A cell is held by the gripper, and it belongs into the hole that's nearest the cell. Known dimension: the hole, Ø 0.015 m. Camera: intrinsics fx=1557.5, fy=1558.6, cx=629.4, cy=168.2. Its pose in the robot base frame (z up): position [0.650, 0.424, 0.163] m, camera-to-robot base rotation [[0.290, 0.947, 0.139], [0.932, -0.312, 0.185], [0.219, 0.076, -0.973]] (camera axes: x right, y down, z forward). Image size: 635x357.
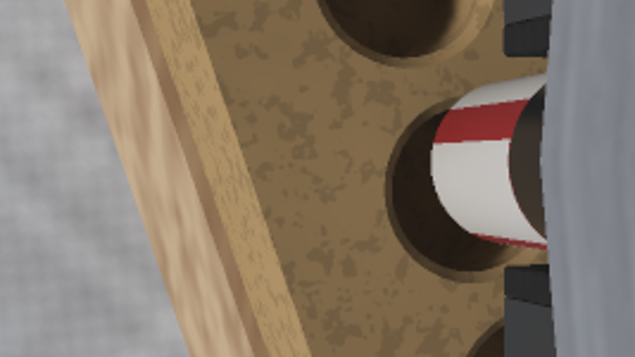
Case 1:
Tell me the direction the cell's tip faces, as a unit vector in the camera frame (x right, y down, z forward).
[-0.36, 0.00, 0.93]

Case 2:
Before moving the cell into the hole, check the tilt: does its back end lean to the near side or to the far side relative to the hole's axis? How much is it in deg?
Near side, 4 deg

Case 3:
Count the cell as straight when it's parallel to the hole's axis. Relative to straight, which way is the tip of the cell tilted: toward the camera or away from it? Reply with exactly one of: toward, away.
away

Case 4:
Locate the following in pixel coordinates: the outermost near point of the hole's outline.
(395, 187)

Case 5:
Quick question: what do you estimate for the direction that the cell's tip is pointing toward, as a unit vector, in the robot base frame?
[0.03, -0.16, -0.99]

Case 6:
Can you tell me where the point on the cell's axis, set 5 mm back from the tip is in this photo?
(526, 162)

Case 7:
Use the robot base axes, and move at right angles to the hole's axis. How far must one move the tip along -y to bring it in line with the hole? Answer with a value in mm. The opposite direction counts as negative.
+2

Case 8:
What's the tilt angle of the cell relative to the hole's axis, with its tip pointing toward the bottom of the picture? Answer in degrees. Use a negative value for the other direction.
0

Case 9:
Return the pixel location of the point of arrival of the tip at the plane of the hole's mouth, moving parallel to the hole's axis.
(494, 162)

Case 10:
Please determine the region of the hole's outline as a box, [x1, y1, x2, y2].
[395, 106, 552, 272]

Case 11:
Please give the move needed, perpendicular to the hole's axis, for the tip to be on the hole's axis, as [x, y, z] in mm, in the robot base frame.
[1.7, -2.4, 0.6]

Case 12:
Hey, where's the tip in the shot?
(509, 162)

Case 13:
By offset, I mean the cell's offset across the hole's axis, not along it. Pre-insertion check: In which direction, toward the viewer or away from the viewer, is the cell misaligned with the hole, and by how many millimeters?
Away from the viewer, 2 mm

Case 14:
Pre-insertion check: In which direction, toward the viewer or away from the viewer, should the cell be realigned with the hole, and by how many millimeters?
Toward the viewer, 2 mm

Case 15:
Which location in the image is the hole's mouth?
(475, 189)

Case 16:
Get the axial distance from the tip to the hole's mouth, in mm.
4 mm

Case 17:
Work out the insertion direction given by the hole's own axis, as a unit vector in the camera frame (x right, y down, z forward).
[-0.42, 0.00, 0.91]
